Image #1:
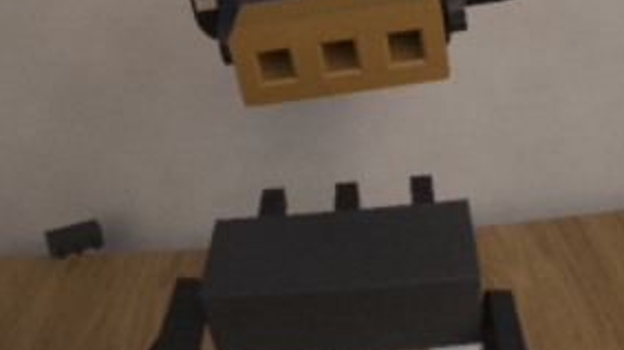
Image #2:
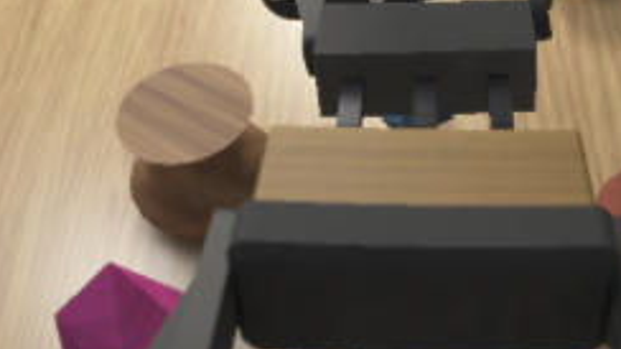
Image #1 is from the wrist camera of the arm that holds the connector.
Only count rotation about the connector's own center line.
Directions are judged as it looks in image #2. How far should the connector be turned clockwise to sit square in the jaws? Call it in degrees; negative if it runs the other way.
-9
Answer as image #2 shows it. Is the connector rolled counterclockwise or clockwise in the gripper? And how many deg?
Clockwise, 9°
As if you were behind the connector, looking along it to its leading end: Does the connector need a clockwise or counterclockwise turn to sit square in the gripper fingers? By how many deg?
Clockwise, 9°
